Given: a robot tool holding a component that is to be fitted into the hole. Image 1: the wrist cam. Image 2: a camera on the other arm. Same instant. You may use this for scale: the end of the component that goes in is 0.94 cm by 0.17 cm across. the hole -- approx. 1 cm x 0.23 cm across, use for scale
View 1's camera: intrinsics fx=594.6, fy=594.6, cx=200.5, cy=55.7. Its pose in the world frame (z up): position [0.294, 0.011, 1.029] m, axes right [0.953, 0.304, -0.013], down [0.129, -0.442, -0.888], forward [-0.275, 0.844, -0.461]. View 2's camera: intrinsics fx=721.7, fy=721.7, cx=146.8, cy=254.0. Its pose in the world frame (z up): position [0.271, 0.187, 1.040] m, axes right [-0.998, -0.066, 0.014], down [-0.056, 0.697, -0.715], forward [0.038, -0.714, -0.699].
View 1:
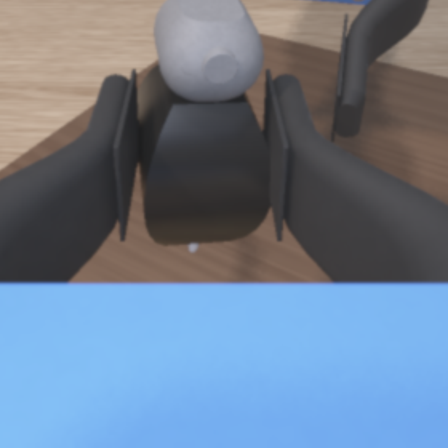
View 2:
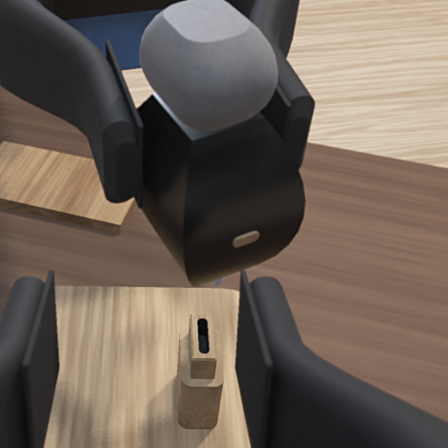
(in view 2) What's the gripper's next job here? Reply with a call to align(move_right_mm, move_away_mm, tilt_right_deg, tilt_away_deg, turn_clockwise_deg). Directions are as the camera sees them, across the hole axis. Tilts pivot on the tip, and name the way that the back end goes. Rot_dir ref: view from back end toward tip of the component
align(0.0, 7.1, 5, 0, 23)
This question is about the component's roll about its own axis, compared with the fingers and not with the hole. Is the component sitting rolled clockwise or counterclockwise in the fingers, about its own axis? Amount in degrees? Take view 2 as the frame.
counterclockwise, 9.1°
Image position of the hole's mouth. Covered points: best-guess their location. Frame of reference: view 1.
(179, 358)
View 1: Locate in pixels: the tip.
(190, 237)
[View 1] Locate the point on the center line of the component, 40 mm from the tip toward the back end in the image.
(205, 59)
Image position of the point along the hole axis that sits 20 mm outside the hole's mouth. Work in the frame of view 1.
(176, 290)
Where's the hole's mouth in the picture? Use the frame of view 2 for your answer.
(203, 335)
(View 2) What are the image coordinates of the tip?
(210, 272)
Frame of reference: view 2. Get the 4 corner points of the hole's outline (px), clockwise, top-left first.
(197, 318), (207, 318), (209, 353), (198, 353)
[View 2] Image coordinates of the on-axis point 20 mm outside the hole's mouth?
(210, 271)
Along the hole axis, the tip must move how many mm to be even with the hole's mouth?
27 mm
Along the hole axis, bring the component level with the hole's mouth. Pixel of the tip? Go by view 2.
(200, 361)
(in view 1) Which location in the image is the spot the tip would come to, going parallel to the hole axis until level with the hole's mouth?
(192, 330)
